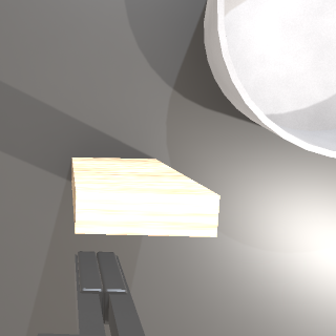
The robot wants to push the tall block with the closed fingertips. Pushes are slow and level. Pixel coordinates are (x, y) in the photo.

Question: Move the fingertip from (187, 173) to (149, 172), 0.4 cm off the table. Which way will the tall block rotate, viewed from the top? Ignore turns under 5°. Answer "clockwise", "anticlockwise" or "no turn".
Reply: no turn
